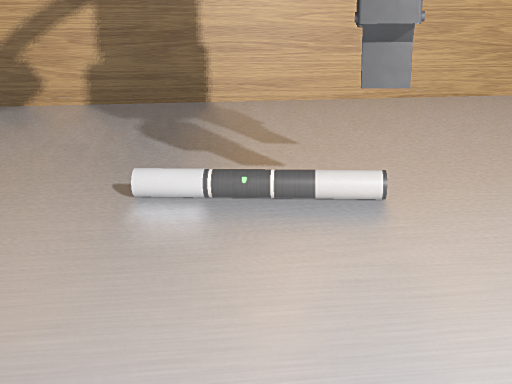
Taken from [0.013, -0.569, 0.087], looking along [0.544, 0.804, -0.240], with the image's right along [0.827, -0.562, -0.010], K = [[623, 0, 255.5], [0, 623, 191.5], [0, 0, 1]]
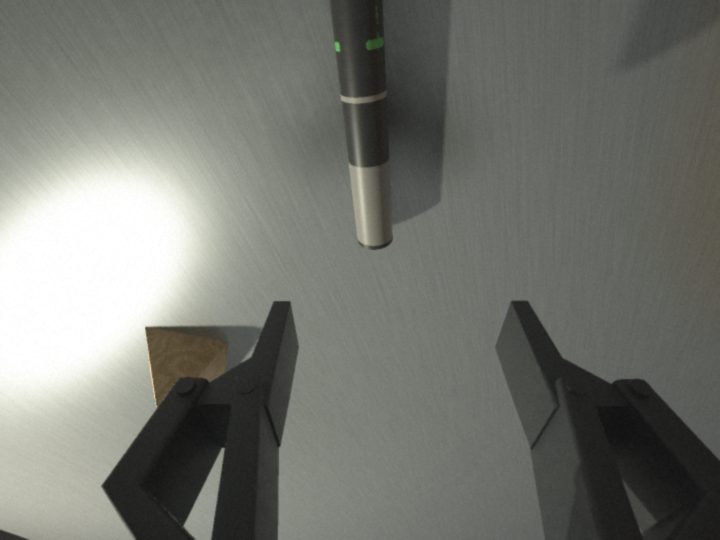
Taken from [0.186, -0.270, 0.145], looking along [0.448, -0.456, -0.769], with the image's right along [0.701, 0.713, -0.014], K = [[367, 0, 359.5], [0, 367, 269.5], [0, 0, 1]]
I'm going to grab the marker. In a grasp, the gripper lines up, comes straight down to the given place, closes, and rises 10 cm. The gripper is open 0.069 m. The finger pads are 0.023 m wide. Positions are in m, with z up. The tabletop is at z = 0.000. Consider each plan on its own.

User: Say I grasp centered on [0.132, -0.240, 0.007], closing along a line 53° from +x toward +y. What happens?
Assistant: The fingers miss it, and close on air.

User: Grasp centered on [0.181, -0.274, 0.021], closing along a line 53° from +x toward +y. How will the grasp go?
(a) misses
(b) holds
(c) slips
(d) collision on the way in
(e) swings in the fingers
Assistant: a

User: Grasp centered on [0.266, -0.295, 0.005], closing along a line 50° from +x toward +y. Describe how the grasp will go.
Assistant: A finger hits the marker on the way in.

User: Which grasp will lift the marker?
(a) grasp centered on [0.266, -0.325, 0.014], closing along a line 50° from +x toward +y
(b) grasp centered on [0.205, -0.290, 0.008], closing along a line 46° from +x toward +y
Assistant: (b)

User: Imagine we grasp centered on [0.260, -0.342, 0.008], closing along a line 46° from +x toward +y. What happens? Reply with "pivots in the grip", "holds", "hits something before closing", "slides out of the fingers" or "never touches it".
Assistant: holds

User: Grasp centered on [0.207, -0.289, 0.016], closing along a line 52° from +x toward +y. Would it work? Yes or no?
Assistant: No
